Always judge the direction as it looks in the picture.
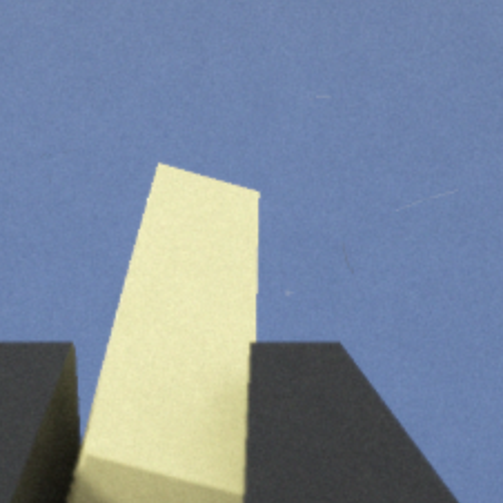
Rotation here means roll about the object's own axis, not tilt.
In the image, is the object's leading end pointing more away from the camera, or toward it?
Away

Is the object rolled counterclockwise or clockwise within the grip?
Clockwise

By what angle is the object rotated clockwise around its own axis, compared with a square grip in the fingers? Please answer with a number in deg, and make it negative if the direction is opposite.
17
